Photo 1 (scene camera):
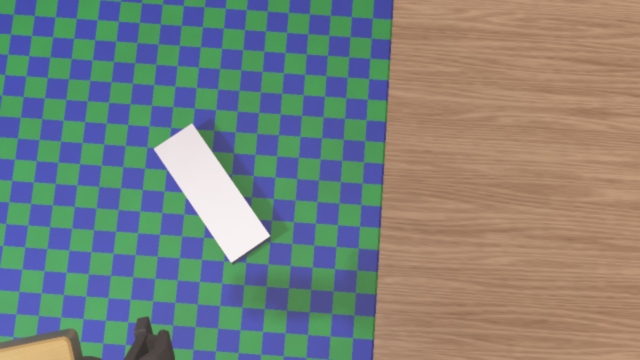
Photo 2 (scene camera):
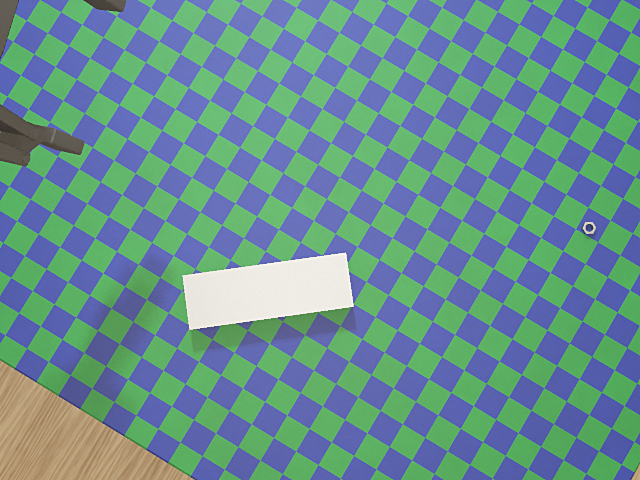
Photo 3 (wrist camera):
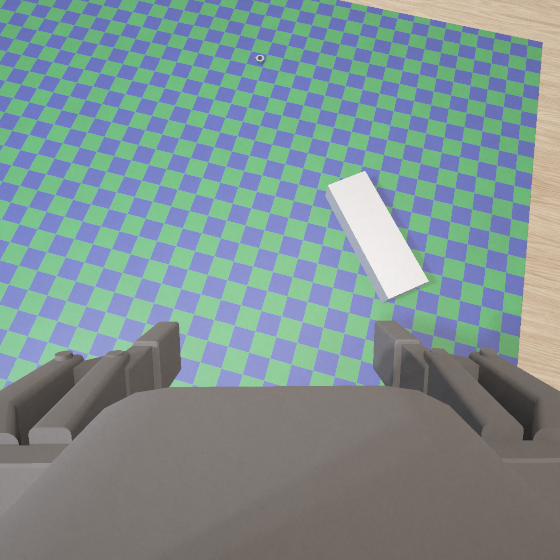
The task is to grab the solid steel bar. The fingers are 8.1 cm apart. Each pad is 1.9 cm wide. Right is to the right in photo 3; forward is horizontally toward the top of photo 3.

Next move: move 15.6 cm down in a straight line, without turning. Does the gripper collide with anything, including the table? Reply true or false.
false
